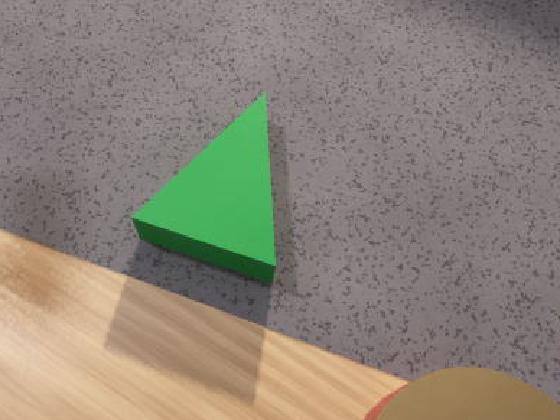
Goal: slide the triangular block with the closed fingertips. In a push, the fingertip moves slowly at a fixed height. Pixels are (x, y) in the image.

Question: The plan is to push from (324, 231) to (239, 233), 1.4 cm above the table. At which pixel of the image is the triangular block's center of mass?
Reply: (225, 197)

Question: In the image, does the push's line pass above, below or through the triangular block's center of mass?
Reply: Below it

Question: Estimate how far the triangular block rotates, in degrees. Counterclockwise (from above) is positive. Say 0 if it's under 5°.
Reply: -31
